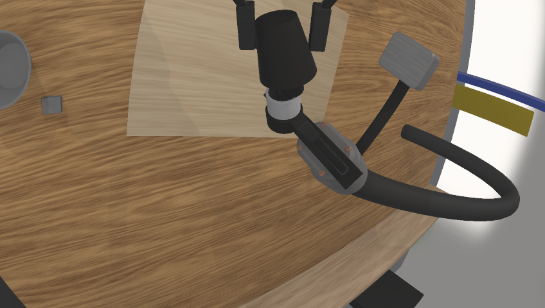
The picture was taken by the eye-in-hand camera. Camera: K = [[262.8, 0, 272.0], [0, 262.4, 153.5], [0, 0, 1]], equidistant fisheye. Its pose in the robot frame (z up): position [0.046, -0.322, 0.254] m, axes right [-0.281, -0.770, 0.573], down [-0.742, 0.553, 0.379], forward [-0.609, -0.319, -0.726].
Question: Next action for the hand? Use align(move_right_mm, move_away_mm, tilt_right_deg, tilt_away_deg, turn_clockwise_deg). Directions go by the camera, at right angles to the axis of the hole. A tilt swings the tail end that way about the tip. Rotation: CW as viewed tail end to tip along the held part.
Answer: align(-5.3, 1.6, 8, -4, 0)
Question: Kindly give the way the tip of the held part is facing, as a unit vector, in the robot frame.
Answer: [-0.98, -0.06, -0.19]
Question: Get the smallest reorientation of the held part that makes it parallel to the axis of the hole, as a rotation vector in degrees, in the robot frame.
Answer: [1, -8, -3]
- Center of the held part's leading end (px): [291, 90]
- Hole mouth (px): [282, 91]
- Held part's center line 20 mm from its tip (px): [285, 61]
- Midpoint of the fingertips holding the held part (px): [282, 46]
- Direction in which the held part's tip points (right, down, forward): [0.21, 0.62, 0.75]
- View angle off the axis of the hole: 49°
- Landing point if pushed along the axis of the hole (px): [291, 92]
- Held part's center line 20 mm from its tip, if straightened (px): [290, 62]
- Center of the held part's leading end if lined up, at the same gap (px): [282, 89]
